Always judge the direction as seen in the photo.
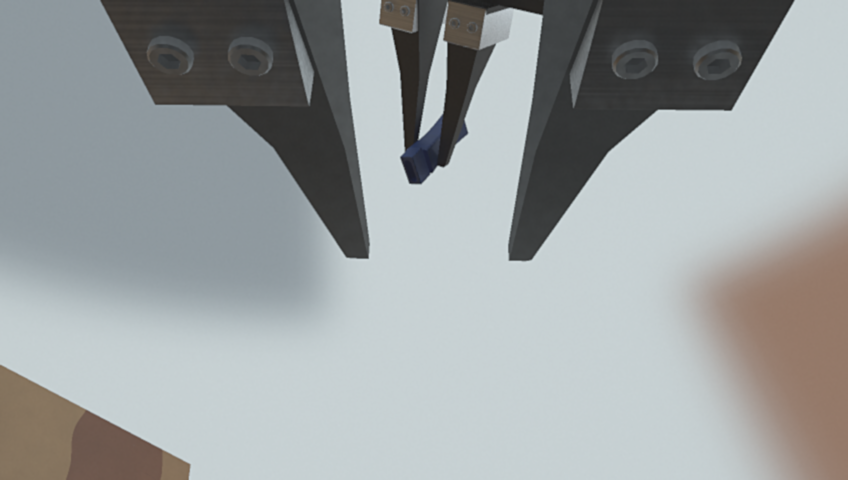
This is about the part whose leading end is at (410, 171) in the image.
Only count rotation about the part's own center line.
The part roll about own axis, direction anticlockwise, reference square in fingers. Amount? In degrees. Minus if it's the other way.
19
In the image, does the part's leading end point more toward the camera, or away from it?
toward
